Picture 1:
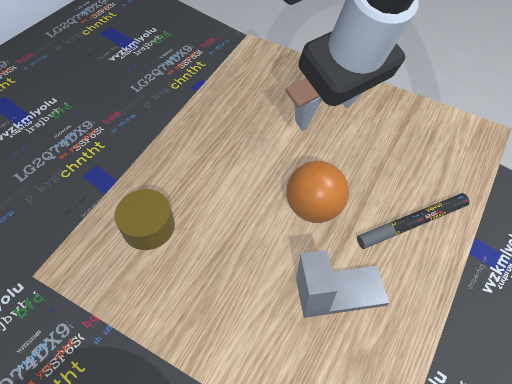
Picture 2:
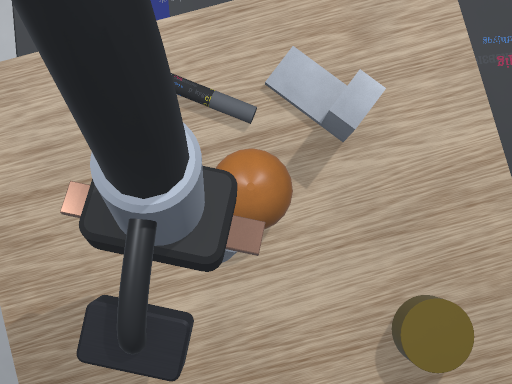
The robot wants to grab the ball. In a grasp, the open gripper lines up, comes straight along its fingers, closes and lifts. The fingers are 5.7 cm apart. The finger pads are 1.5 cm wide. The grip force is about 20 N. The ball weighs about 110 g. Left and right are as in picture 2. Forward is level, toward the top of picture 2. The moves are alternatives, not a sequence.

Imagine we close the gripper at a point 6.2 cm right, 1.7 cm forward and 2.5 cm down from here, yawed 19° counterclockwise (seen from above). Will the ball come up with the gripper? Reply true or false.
false

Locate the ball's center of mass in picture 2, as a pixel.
(250, 190)

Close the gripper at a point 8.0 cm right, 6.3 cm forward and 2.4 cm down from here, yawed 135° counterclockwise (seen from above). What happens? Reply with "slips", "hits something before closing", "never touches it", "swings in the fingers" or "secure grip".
slips

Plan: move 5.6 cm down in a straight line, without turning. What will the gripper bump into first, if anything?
Nothing

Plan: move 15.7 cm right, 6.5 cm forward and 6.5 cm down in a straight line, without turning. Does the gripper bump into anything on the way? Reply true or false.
true

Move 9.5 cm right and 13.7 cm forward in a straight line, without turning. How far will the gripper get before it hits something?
All the way
